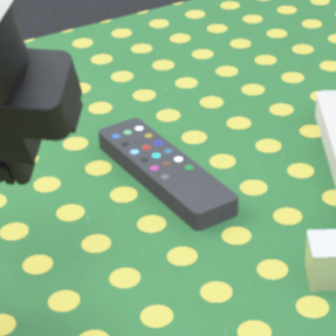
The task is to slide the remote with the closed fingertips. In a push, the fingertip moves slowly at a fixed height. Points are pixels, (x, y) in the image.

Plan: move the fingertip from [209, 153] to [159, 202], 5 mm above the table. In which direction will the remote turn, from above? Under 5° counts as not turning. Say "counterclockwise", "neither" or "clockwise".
clockwise
